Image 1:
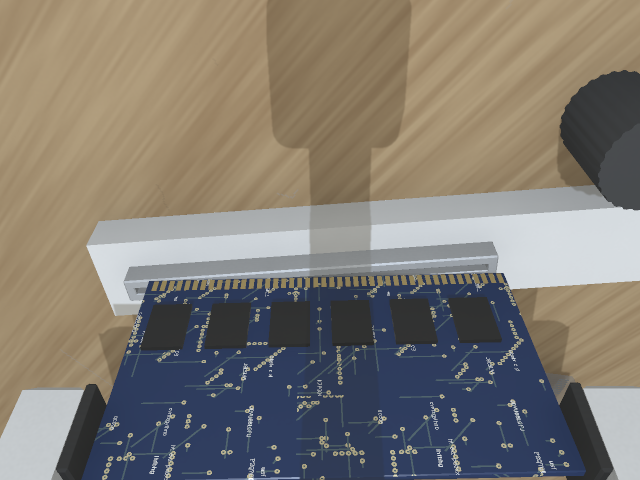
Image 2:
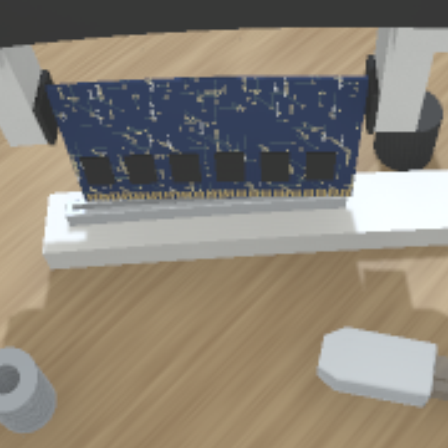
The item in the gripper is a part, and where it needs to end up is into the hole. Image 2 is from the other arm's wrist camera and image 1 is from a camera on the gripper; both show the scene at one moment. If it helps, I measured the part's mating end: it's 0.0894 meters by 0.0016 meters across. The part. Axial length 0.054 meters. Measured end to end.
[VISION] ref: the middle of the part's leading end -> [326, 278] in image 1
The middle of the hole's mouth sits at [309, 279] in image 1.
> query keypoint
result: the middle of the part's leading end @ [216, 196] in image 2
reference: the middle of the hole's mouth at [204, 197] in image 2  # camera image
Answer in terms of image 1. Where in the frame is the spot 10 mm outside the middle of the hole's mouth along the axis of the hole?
[309, 307]
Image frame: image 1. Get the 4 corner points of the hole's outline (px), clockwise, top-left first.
[141, 288], [480, 265], [480, 270], [143, 293]
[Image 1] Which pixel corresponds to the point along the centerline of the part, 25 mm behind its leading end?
[329, 354]
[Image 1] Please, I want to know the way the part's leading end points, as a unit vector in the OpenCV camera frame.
[-0.01, -0.60, 0.80]
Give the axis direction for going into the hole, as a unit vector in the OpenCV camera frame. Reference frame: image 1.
[-0.01, -0.60, 0.80]
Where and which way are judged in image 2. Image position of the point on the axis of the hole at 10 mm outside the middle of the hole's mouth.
[201, 178]
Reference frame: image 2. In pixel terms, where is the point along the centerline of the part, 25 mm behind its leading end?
[211, 147]
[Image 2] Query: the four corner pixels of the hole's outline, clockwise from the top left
[78, 204], [332, 187], [333, 192], [77, 209]
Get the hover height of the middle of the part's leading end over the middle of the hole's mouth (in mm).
0.1
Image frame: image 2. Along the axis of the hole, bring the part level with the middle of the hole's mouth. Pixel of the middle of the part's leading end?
[216, 196]
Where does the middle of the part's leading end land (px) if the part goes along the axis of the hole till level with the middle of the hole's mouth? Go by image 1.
[326, 278]
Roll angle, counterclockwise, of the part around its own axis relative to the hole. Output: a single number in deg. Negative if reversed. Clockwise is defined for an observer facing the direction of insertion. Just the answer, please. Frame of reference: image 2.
-3
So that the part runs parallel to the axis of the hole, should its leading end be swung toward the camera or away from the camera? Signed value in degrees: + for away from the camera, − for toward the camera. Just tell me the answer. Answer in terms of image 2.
0
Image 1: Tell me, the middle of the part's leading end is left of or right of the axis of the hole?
Right
